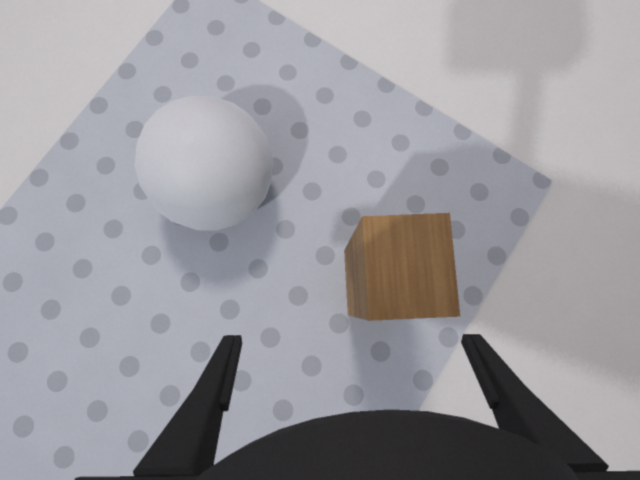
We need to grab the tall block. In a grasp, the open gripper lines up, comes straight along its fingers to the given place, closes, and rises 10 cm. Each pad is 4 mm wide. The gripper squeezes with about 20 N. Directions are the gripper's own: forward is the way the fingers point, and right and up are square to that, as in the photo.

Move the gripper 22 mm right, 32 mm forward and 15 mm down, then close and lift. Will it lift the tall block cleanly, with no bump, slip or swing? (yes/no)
yes
